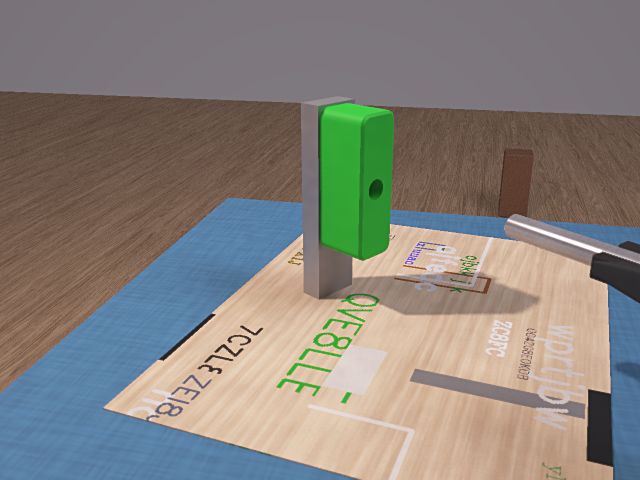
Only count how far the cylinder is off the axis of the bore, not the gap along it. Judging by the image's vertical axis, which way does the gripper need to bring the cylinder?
Down
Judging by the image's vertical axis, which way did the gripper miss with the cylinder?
Up
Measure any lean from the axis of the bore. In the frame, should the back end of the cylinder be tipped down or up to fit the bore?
up
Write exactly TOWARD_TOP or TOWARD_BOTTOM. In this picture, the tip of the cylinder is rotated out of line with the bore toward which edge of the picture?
TOWARD_TOP
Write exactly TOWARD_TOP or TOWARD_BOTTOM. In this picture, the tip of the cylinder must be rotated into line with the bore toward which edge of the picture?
TOWARD_BOTTOM
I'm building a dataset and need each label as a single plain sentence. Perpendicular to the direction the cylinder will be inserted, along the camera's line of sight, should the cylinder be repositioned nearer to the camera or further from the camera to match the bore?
It should be repositioned nearer to the camera.
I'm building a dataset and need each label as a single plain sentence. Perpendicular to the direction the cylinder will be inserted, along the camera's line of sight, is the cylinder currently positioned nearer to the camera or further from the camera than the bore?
It is positioned further from the camera.
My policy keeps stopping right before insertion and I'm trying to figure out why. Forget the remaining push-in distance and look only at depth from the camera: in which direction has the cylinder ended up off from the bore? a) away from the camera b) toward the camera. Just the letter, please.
a
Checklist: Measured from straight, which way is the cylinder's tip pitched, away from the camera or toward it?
The tip is pitched 8° away from the camera.
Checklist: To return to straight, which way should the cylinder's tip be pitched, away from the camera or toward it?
The tip should be pitched 8° toward the camera.
